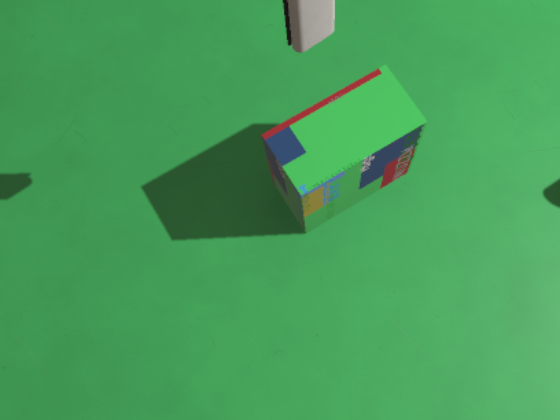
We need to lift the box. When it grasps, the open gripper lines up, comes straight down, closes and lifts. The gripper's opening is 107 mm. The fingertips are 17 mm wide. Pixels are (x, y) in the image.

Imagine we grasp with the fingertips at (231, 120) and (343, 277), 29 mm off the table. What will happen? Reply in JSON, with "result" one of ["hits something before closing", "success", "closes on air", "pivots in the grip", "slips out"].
{"result": "success"}
